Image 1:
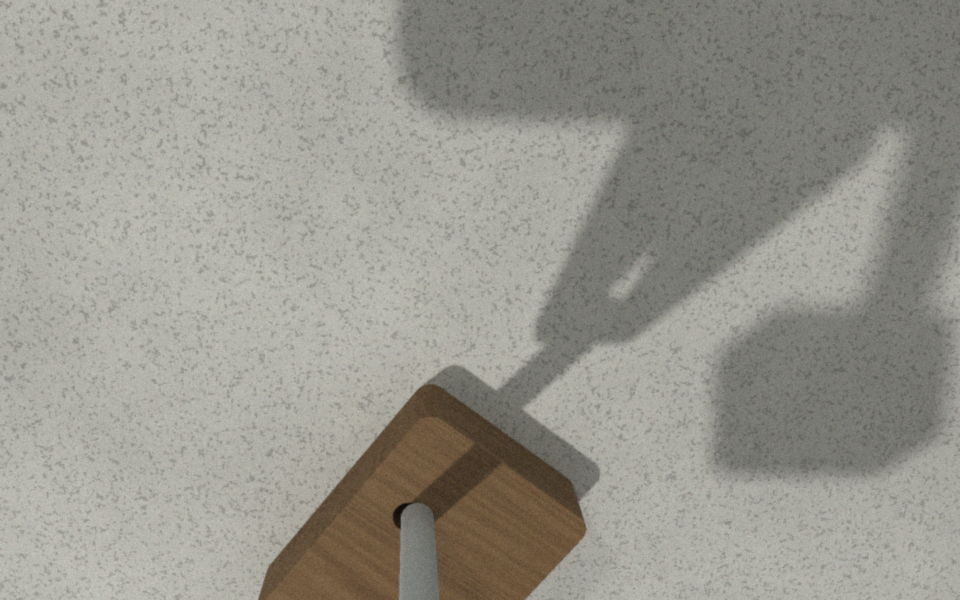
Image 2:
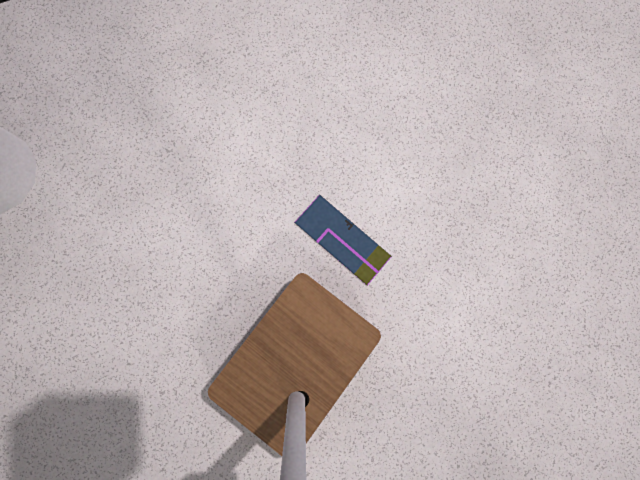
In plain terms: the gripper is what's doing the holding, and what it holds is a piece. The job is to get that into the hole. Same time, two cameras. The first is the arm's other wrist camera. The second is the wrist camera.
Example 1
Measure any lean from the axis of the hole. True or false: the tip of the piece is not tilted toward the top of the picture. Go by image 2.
False
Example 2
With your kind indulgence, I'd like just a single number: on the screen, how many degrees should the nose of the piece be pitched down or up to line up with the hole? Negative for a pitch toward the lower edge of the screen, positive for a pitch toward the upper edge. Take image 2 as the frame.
-6°
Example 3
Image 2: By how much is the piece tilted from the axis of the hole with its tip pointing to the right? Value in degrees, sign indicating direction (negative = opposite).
1
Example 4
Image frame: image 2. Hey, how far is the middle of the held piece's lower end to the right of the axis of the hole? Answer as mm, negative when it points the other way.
-2.2
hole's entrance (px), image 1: [409, 517]
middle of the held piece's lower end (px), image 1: [417, 518]
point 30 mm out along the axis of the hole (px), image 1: [406, 586]
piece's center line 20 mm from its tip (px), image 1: [418, 555]
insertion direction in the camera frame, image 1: [-0.06, -0.30, 0.95]
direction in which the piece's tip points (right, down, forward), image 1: [-0.08, -0.20, 0.98]
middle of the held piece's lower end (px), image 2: [296, 400]
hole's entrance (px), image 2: [300, 399]
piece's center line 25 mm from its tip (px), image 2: [295, 417]
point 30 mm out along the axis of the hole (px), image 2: [302, 413]
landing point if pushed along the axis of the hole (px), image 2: [296, 399]
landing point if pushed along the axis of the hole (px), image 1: [417, 517]
